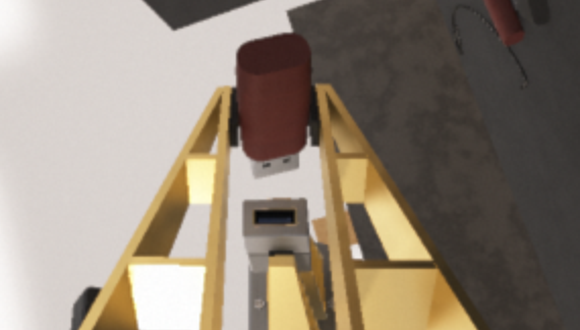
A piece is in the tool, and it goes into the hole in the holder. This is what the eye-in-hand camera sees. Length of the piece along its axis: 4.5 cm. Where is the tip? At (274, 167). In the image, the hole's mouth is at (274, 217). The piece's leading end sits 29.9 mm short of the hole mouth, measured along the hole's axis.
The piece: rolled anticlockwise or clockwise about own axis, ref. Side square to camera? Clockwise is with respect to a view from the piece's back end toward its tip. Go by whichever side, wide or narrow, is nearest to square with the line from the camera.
anticlockwise
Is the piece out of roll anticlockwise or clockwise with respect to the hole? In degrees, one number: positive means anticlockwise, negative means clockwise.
15
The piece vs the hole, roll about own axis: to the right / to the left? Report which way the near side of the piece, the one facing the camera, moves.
right
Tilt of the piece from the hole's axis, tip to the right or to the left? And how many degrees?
left, 4°
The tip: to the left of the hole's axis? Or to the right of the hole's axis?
right
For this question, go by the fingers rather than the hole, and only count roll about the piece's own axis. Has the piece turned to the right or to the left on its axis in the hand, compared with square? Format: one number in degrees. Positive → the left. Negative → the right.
-15
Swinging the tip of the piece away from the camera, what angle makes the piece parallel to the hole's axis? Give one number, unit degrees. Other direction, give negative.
2
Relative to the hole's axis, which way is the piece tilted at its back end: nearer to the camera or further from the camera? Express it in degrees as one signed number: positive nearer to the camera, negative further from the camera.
-2
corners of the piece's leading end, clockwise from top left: (249, 165), (293, 155), (299, 169), (254, 180)
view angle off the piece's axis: 32°
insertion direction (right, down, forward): [0.17, 0.58, 0.80]
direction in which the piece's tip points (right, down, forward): [0.10, 0.62, 0.78]
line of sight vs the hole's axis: 25°
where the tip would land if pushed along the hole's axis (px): (281, 216)
